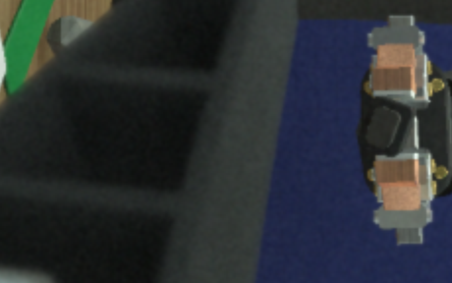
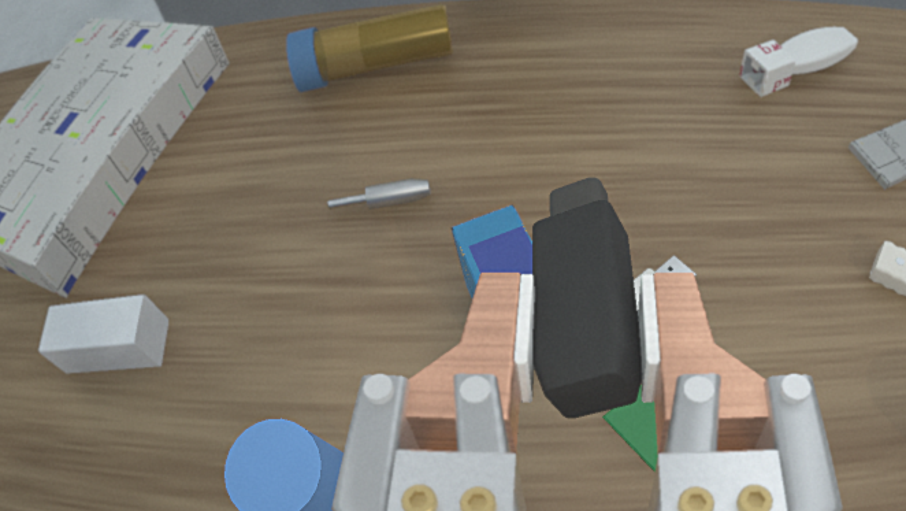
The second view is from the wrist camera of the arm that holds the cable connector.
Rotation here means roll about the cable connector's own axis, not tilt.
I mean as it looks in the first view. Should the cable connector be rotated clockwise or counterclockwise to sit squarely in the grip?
counterclockwise
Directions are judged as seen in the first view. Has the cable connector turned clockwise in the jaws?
yes
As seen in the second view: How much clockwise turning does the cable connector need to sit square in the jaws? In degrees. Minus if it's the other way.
23
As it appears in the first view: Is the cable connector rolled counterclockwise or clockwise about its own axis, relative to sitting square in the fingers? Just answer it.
clockwise
